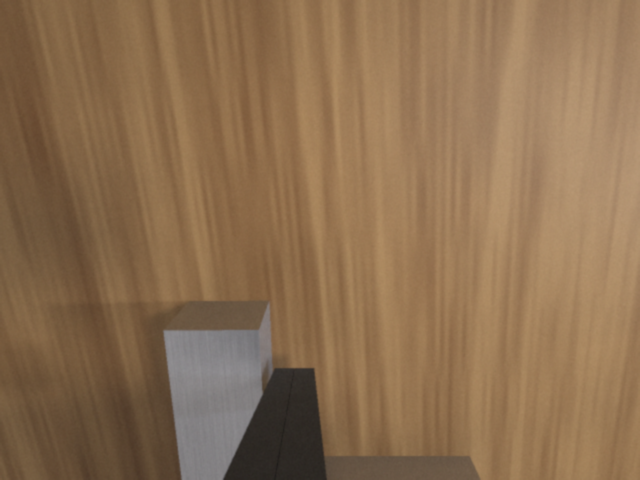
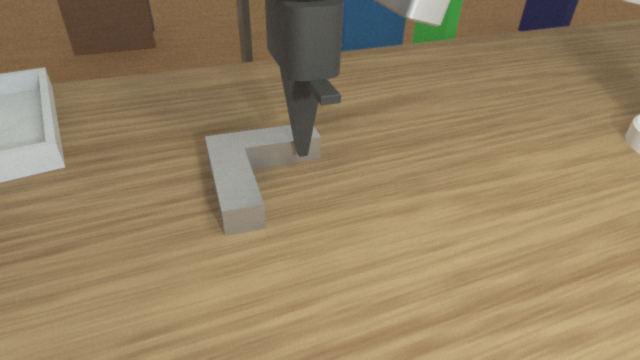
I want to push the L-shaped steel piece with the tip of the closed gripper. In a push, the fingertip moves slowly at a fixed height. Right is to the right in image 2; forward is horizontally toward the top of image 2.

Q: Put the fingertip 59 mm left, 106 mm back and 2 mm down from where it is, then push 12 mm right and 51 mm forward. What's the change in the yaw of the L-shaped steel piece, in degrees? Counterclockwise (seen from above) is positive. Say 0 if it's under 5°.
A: 12
